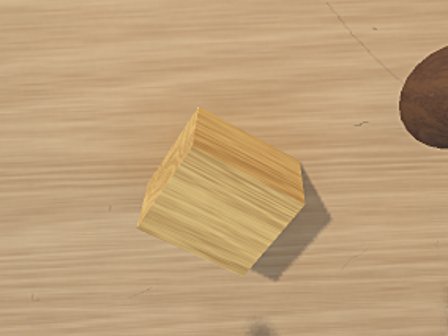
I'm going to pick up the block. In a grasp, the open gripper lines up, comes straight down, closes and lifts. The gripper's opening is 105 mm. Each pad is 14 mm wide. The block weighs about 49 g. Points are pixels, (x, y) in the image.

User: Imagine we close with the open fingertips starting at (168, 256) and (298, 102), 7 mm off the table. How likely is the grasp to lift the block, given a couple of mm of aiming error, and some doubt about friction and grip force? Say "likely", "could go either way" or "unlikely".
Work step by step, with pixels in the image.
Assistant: Way in: clear.
The fingers overlap it by 25 mm from their tips.
Width at the pads: 48 mm
Once gripped, the pads press on it head-on.
Weight: about 49 g
Center of mass: (221, 193), 4 mm horizontally from the middle of where it's gripped
The pads can hold that.
Answer: likely
